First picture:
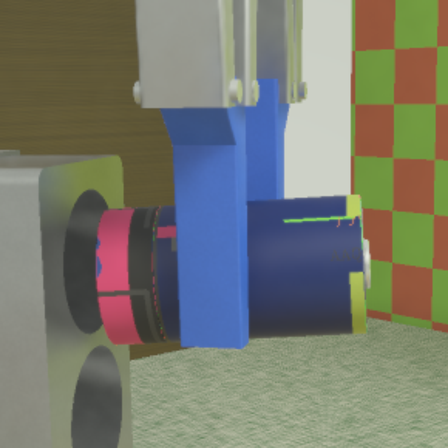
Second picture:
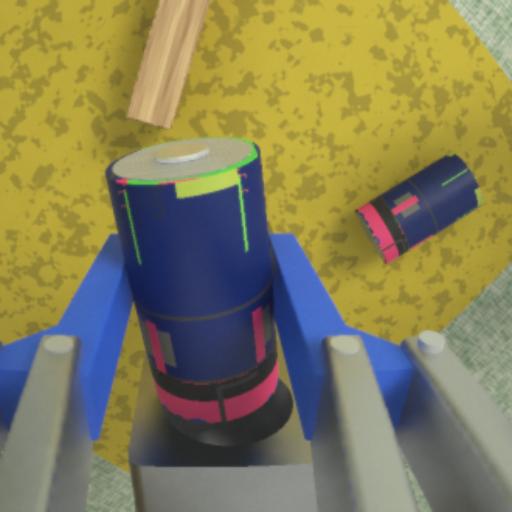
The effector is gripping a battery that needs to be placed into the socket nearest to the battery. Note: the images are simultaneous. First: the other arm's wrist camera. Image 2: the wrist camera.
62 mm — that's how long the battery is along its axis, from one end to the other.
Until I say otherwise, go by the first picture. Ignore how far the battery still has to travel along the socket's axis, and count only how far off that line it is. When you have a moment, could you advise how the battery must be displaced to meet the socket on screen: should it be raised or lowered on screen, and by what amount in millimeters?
Raised, 3.5 mm
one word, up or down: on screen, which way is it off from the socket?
down
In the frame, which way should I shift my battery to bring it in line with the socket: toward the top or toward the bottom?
top
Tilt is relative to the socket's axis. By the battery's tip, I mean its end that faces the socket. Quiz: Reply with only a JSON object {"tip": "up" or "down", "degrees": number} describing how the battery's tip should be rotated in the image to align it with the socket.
{"tip": "up", "degrees": 4}
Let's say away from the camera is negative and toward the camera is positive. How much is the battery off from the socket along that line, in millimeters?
-3.4 mm
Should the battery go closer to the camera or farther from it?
Closer
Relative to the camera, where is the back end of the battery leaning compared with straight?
Away from the camera
